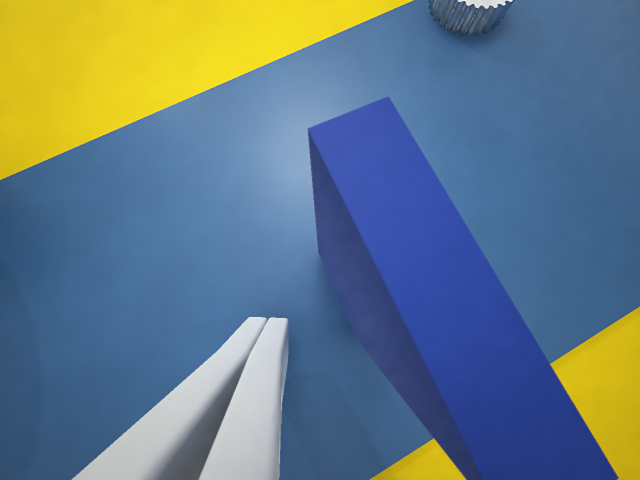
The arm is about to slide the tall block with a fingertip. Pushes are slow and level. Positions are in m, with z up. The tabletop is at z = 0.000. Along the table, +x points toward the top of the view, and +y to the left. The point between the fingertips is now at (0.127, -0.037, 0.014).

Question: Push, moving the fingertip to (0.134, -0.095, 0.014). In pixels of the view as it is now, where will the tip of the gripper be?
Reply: (388, 325)

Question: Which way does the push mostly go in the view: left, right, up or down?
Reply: right

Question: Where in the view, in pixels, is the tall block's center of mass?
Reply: (366, 288)

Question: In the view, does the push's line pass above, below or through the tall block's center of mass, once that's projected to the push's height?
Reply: Below it

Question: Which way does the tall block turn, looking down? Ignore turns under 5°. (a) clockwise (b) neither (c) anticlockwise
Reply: c

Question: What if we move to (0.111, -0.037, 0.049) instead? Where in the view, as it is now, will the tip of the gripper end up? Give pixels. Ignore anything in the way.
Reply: (242, 413)

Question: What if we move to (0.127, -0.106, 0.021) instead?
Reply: (418, 343)
